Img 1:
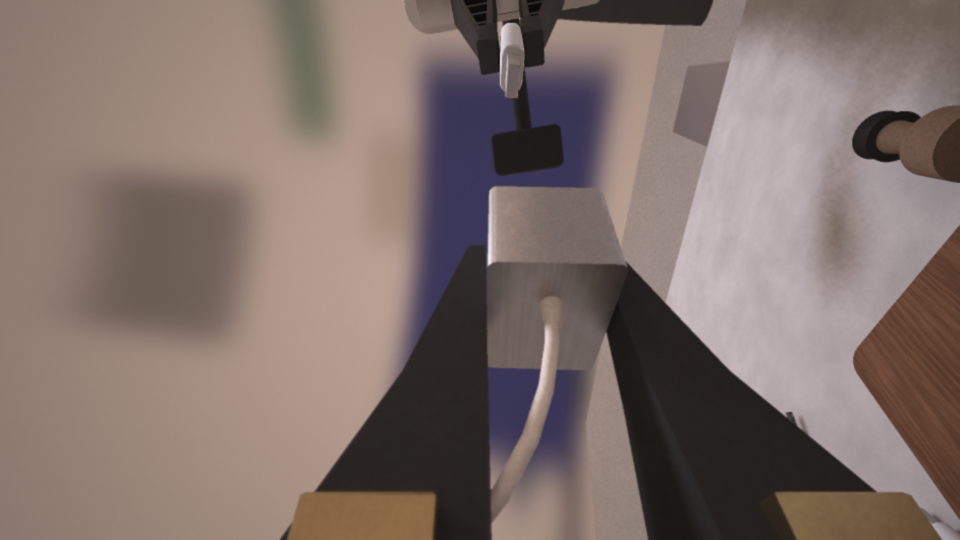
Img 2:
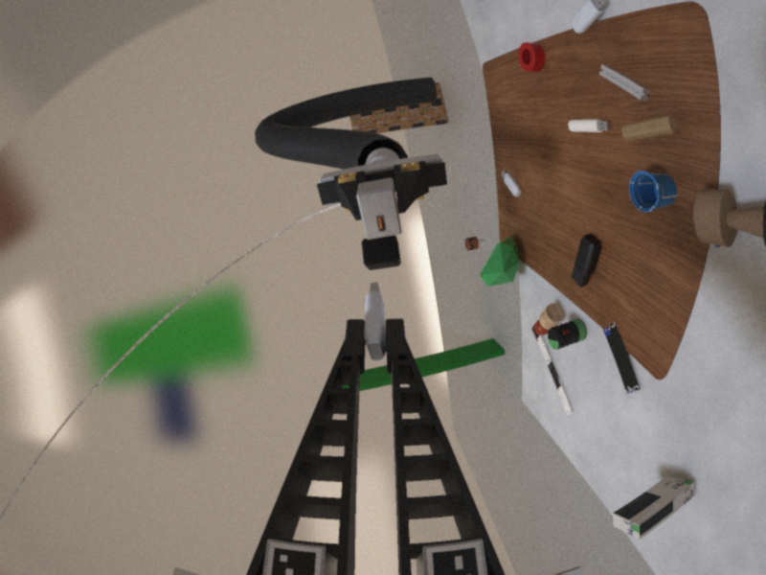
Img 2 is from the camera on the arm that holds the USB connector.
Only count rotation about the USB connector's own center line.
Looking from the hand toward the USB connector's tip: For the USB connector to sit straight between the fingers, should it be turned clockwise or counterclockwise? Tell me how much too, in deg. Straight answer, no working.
Clockwise, 10.9°
